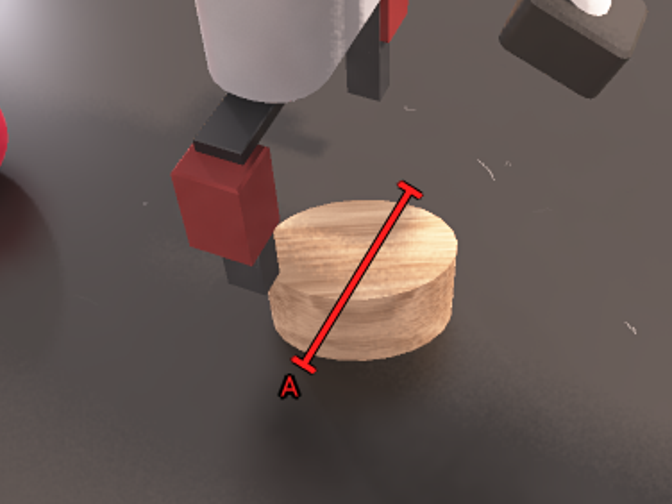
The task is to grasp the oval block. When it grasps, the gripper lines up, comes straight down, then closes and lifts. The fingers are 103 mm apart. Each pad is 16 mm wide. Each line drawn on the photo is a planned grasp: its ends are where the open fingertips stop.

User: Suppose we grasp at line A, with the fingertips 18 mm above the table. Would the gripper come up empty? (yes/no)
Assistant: no
